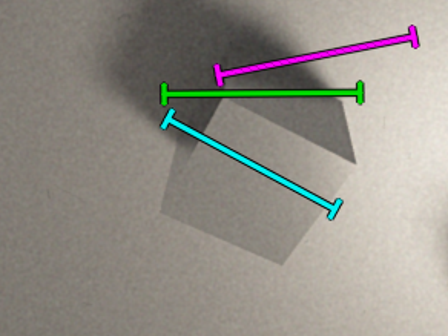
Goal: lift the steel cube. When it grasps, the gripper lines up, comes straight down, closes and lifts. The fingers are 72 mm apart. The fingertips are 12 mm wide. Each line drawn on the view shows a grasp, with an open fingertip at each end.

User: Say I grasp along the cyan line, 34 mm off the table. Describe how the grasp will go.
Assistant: It's held firmly, and lifts cleanly.
